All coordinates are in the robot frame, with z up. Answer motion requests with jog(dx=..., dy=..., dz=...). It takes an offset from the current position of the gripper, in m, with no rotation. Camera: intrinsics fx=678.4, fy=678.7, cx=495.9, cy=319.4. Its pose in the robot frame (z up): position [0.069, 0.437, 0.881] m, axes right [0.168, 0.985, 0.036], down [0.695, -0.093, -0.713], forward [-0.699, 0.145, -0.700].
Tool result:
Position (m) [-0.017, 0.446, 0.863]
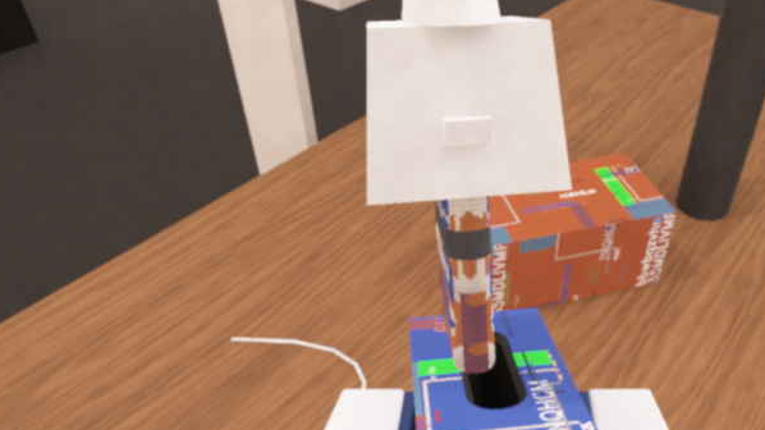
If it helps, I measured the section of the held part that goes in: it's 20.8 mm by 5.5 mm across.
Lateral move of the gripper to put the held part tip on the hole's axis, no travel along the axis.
jog(dx=0.003, dy=0.002, dz=0.001)

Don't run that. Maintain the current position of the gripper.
jog(dx=0.000, dy=0.000, dz=0.000)
